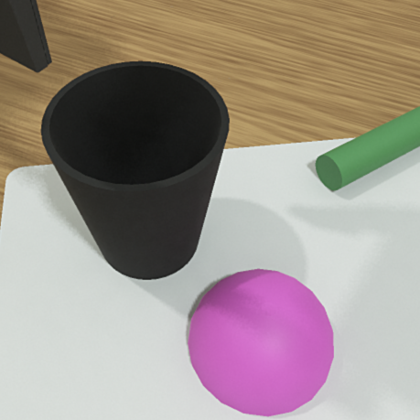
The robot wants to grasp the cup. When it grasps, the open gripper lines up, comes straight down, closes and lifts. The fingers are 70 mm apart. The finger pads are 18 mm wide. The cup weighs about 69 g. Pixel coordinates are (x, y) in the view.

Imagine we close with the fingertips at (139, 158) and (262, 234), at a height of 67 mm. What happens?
It's held firmly, and lifts cleanly.
